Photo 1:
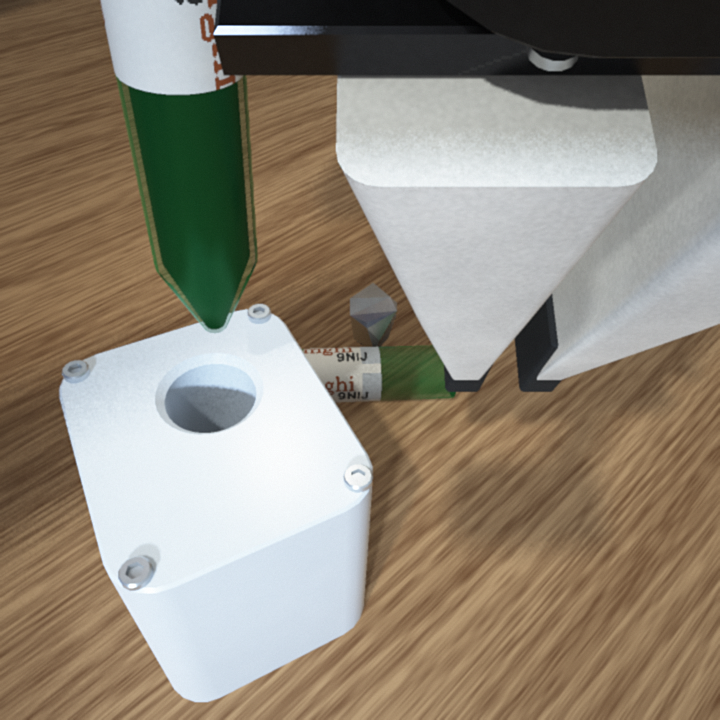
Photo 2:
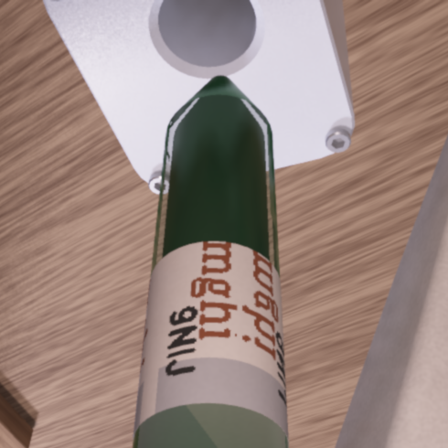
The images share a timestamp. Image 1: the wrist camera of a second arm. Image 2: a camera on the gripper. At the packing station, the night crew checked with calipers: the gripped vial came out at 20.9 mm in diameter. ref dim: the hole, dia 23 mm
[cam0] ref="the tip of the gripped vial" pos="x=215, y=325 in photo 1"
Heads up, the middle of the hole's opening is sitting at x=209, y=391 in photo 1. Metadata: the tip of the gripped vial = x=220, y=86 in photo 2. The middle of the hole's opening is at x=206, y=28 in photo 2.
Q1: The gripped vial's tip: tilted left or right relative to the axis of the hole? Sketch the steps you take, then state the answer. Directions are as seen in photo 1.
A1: Tip at x=215, y=325
50 mm back along its center line: x=187, y=110
If it were straight, that would be at x=175, y=113
The difference has a component of 12.2 px right
At about 5.96 px/mm, that's 12.2 / 5.96 = 2.0 mm
Its tail end leans asin(2.0 / 50) = 2° that way, so its tip points left
Answer: Left
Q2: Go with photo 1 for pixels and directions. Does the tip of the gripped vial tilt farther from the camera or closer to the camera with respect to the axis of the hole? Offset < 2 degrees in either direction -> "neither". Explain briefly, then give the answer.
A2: Tip at x=215, y=325
50 mm back along its center line: x=187, y=110
If it were straight, that would be at x=175, y=113
The difference has a component of 1.3 px farther from the camera
At about 2.71 px/mm, that's 1.3 / 2.71 = 0.5 mm
Its tail end leans asin(0.5 / 50) = 1° that way, so its tip points closer to the camera
Answer: neither
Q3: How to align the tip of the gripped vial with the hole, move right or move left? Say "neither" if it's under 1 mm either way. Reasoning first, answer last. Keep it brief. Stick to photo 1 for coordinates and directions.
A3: Tip at x=215, y=325, hole at x=209, y=391
Gap along the axis ≈ 22.6 mm
Pushed straight in, it lands at x=227, y=390
Its miss has a component of 17.9 px right
Scale that way ≈ 4.07 px/mm
Offset = 17.9 / 4.07 = 4.4 mm
Answer: Left
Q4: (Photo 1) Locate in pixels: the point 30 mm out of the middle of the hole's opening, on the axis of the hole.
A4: x=190, y=302
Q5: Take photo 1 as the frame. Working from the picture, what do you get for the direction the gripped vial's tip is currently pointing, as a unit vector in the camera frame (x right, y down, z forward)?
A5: [-0.06, 0.70, 0.71]
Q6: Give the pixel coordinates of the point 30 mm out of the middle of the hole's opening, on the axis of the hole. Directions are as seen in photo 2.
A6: x=196, y=105
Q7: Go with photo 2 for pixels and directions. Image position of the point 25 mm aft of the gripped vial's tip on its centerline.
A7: x=218, y=160
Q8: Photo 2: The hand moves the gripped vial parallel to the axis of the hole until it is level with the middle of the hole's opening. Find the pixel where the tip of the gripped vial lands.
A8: x=226, y=29
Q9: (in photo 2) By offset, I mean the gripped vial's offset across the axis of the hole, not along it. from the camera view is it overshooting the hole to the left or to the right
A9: to the right
